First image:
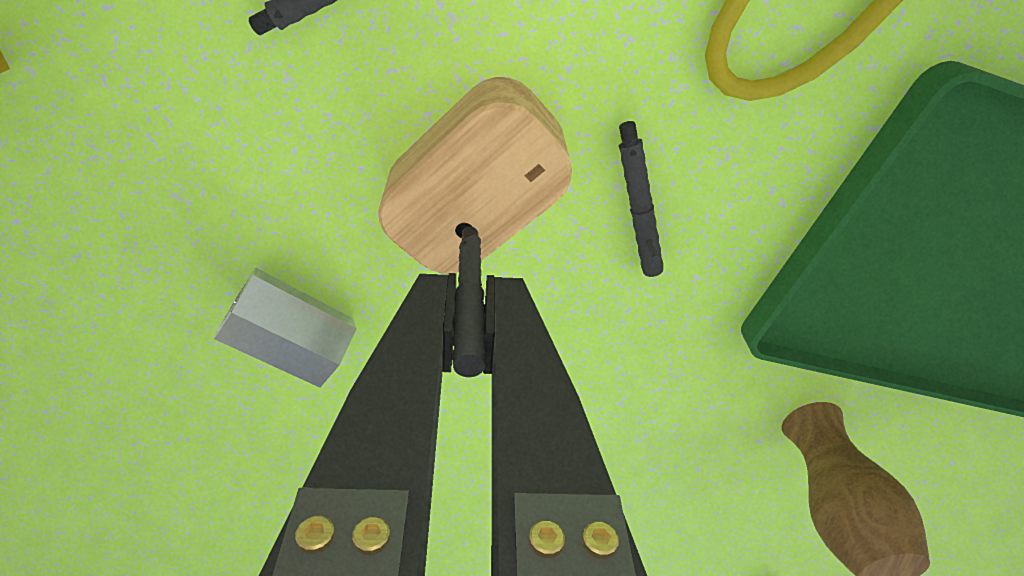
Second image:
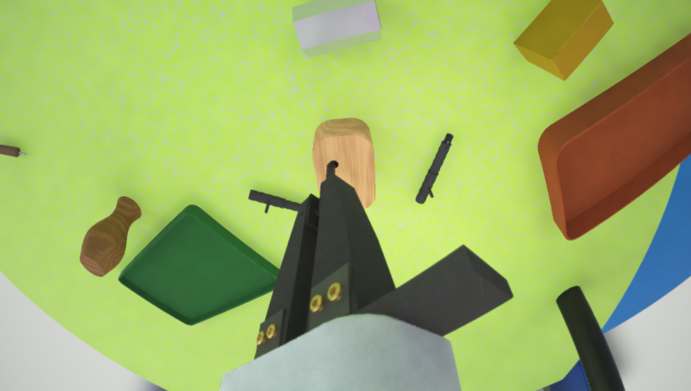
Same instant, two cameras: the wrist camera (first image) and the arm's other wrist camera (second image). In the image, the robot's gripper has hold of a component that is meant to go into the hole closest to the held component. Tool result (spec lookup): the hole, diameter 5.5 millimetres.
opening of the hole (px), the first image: [464, 230]
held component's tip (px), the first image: [470, 233]
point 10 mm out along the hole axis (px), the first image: [463, 249]
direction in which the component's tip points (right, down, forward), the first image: [-0.05, -0.62, 0.79]
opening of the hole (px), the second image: [333, 164]
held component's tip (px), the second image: [331, 165]
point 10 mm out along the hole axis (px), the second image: [333, 174]
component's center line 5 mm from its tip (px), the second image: [330, 170]
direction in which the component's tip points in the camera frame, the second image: [0.00, -0.63, 0.78]
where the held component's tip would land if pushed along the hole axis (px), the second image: [331, 165]
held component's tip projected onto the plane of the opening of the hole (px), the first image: [470, 232]
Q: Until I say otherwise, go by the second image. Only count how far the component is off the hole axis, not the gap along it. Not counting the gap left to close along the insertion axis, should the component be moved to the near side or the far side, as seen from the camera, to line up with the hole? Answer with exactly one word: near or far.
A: near
